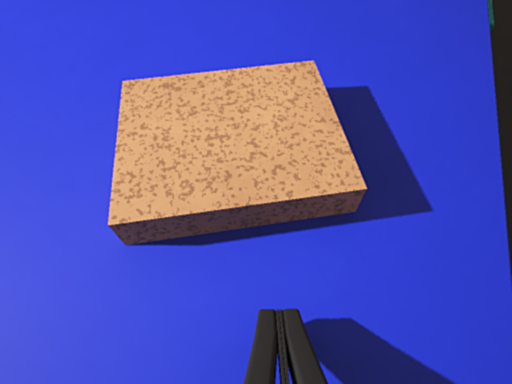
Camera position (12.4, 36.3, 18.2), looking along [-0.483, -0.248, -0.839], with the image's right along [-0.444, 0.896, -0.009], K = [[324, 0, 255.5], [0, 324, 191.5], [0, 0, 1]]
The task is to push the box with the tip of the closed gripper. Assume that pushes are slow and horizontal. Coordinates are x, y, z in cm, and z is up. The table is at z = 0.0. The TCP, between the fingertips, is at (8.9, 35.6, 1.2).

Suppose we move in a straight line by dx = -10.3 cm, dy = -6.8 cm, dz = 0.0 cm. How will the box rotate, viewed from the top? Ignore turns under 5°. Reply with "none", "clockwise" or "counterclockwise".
counterclockwise

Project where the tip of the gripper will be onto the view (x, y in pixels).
(250, 135)
